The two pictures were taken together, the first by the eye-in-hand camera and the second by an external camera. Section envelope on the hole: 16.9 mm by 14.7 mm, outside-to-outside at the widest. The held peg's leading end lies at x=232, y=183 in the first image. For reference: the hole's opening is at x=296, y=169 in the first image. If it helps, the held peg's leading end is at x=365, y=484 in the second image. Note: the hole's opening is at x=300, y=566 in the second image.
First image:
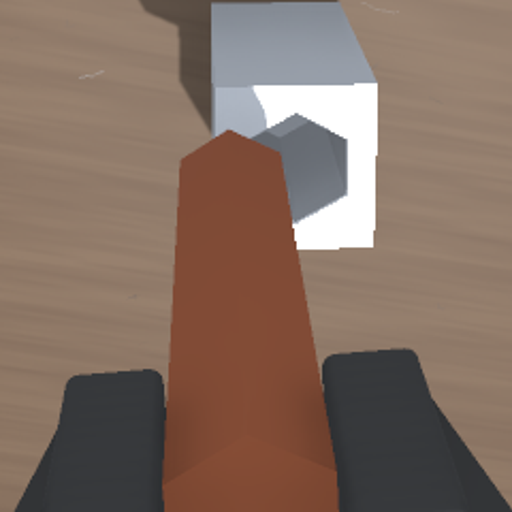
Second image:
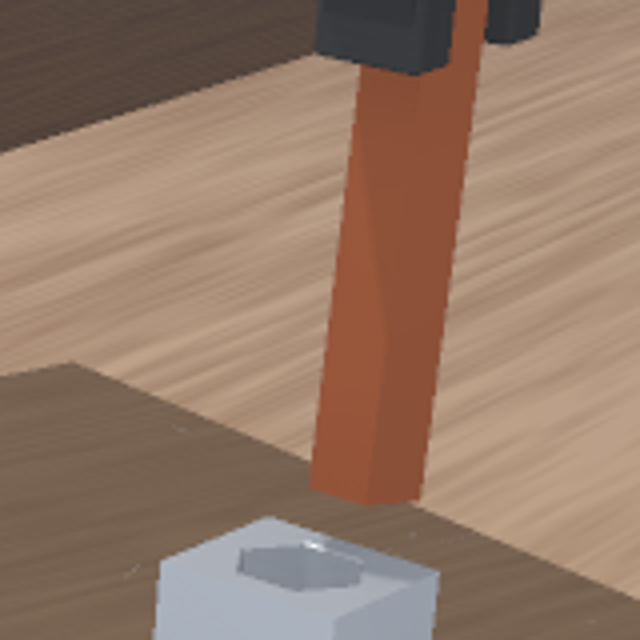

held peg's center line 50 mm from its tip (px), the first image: x=245, y=401
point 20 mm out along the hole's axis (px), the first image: x=309, y=234
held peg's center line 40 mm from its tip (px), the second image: x=406, y=169
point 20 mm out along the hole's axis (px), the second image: x=315, y=411
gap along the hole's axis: 9.0 mm
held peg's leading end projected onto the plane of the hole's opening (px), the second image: x=357, y=552
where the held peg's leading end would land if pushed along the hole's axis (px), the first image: x=230, y=156

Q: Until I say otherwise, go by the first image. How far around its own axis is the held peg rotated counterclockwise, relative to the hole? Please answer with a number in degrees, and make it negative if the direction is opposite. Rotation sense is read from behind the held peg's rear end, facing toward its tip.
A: 3

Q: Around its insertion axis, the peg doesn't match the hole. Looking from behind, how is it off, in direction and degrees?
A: Counter-clockwise by 3°

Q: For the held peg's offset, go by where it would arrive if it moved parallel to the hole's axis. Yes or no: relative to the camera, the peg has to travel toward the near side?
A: No

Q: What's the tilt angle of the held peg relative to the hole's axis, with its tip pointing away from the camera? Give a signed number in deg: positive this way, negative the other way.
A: 1

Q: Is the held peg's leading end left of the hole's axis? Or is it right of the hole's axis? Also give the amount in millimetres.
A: left, 9.1 mm

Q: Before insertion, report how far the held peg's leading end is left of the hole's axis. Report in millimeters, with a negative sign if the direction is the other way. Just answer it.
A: 9.1
